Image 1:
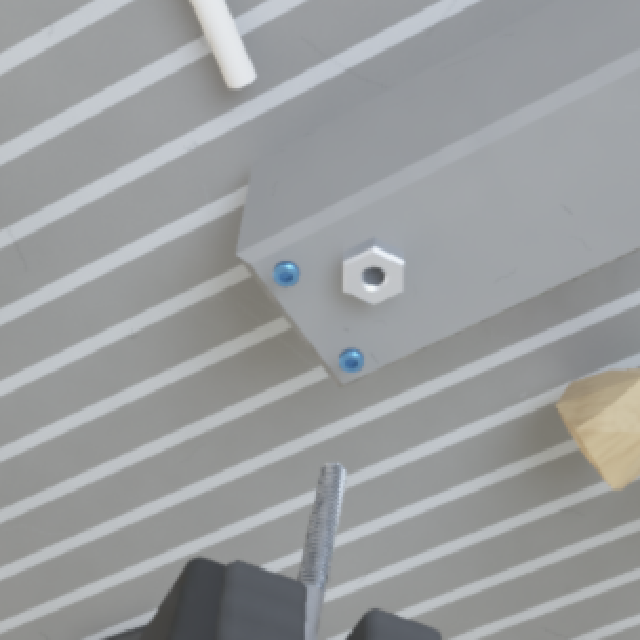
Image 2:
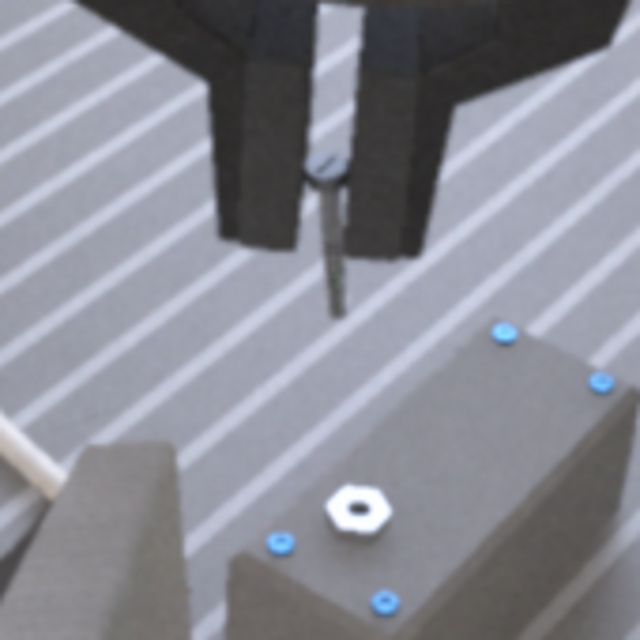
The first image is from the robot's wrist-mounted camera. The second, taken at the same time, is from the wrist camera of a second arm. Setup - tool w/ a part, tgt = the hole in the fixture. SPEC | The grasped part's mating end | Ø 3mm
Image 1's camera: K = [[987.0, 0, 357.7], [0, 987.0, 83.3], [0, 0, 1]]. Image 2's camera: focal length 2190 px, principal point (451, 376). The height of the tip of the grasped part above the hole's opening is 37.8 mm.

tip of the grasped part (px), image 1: (334, 471)
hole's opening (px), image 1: (373, 278)
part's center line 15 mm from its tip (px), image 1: (308, 597)
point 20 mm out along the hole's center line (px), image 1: (377, 374)
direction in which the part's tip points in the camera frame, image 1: [0.14, -0.45, 0.88]
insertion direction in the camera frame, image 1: [-0.01, -0.42, 0.91]
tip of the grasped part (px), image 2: (338, 313)
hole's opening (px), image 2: (359, 508)
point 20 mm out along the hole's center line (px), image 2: (368, 410)
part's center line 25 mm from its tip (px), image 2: (327, 177)
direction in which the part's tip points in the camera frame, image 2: [0.02, 0.68, 0.73]
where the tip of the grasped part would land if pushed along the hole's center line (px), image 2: (321, 506)
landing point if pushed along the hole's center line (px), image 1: (338, 265)

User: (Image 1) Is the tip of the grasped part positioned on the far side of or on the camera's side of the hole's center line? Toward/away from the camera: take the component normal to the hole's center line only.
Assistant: camera's side

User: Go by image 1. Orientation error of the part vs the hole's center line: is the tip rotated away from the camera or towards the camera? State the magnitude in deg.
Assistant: towards, 1.9 degrees

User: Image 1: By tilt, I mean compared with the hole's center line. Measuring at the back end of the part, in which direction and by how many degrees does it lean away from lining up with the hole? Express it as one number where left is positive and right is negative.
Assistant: +8.3°

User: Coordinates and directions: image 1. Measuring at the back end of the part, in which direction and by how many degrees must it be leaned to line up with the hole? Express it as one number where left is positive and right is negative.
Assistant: -8.3°

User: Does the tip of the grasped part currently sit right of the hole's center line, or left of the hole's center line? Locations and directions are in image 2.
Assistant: left

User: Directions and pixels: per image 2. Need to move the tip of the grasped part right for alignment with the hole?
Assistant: yes
